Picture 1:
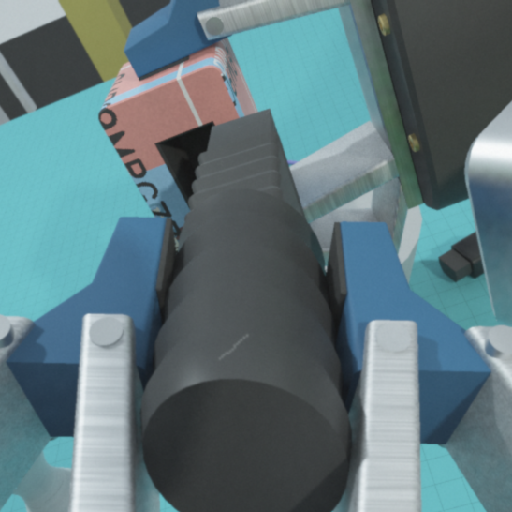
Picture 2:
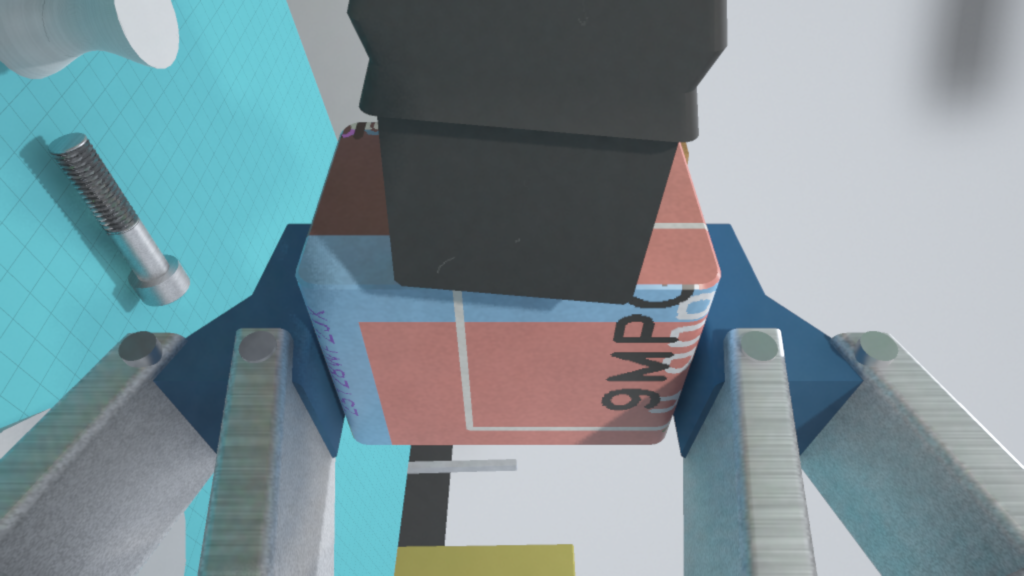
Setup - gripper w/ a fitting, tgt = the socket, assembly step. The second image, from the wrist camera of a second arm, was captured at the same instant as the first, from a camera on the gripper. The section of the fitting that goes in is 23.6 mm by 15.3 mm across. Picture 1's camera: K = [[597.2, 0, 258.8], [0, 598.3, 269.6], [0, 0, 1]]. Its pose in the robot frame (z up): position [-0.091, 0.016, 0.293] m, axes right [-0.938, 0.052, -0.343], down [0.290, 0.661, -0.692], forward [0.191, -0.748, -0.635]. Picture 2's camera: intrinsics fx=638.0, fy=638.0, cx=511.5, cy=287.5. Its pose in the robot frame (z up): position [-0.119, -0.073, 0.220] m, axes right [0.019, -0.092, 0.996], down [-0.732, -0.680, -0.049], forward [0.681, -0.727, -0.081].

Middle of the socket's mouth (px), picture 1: (203, 172)
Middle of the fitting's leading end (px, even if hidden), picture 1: (255, 157)
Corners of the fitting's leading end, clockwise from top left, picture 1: (214, 126), (269, 109), (294, 187), (243, 202)
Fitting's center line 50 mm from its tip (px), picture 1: (252, 260)
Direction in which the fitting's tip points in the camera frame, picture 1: [0.01, -0.55, 0.84]
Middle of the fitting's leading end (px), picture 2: (516, 246)
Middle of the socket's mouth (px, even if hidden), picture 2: (502, 200)
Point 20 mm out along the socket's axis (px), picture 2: (499, 58)
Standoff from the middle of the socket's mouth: 7 mm
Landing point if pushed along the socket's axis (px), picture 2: (516, 289)
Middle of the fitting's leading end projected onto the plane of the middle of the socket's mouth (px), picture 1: (255, 146)
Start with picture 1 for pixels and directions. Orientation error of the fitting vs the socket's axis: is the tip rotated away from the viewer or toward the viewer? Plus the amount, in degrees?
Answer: Away, 3°
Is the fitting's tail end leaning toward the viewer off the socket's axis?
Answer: Yes
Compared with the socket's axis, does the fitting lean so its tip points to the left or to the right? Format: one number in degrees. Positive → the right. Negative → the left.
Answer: 2
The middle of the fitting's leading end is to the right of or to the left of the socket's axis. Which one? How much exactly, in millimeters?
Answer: Right, 14 mm
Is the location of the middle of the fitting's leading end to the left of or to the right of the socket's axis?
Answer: Right
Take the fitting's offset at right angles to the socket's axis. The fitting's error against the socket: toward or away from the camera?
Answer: Toward
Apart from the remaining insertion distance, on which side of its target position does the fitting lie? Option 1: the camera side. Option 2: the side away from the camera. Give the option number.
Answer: 1
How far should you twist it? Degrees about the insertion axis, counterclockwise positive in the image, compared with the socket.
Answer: +3
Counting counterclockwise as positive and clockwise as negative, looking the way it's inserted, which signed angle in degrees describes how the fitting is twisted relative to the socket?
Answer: -3°
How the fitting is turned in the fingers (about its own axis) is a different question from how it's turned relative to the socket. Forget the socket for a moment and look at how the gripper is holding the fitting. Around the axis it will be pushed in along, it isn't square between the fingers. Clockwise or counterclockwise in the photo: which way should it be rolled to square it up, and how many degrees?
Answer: clockwise, 19 degrees
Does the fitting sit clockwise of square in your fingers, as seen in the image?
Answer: No
